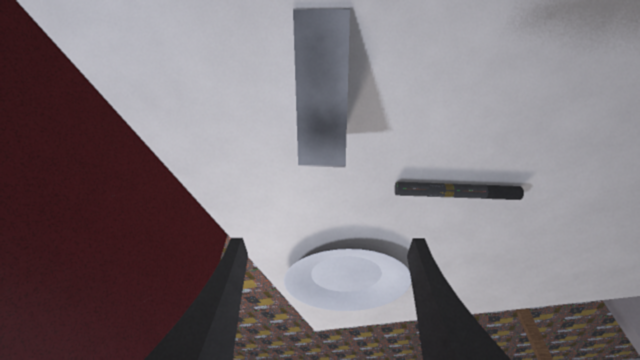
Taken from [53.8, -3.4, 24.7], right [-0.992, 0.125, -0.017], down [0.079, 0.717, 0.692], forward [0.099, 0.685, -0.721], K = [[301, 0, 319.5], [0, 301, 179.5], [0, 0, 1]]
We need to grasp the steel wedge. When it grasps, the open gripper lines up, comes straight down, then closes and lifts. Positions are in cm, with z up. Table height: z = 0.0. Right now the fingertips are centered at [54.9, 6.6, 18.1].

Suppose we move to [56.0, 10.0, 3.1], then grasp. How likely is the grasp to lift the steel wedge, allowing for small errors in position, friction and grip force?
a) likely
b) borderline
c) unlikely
a

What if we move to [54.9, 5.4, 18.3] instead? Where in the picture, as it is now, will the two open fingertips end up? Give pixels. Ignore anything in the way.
[234, 232] and [413, 233]

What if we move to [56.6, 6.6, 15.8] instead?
[218, 205] and [360, 205]
